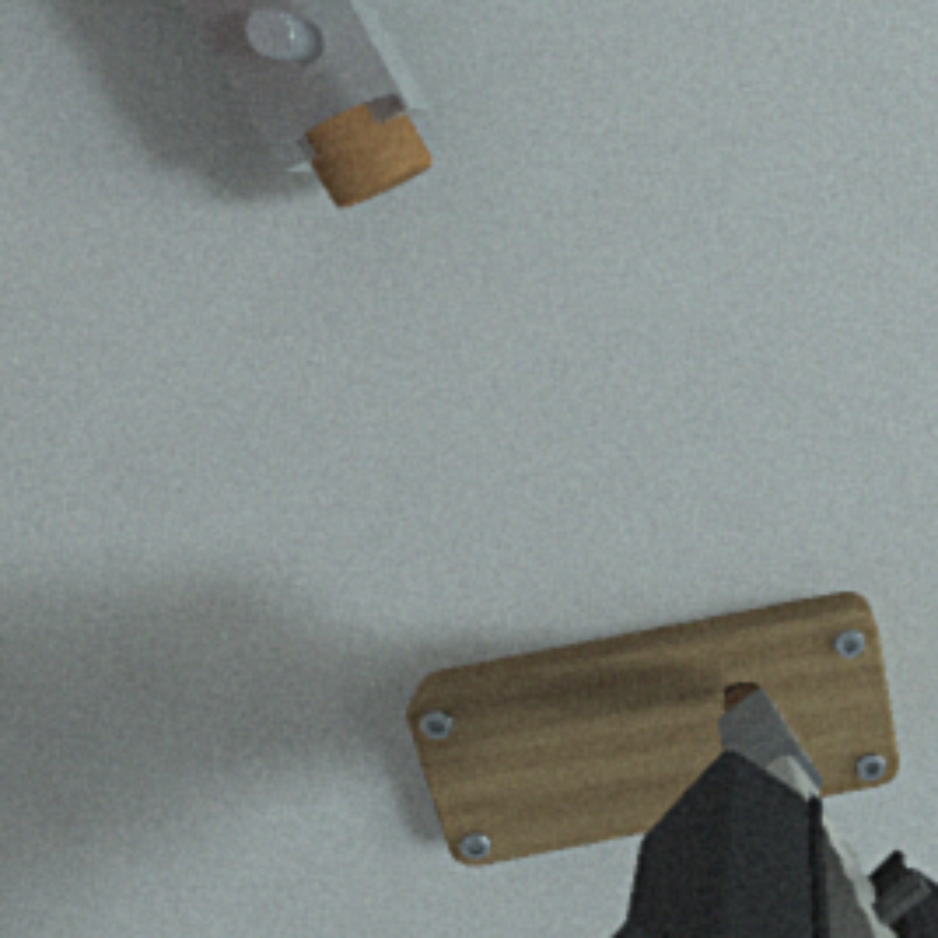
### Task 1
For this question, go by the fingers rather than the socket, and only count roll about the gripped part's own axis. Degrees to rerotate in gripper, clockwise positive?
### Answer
-17°
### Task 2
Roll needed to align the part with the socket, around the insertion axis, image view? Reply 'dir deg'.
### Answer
cw 24
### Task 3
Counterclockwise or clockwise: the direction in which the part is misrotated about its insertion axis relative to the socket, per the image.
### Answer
counterclockwise
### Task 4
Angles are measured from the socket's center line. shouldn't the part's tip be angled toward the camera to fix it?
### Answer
yes
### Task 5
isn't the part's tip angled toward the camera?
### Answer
no
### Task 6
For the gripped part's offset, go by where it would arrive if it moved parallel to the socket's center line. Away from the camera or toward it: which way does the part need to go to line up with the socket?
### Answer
away
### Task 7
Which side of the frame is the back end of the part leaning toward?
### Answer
Right
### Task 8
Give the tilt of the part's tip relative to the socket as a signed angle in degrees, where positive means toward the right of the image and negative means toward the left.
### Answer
-7°
